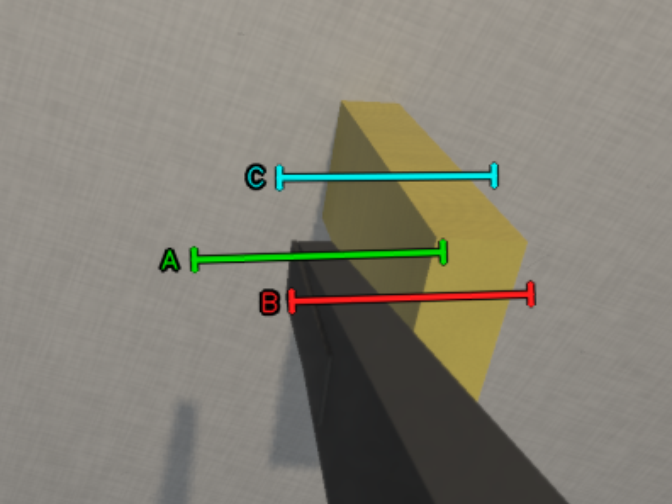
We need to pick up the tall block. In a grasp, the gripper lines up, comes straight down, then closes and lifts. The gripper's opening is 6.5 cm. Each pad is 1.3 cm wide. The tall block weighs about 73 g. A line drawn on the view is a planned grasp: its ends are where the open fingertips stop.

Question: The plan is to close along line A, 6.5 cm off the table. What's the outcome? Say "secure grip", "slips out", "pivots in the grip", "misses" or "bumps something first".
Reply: bumps something first
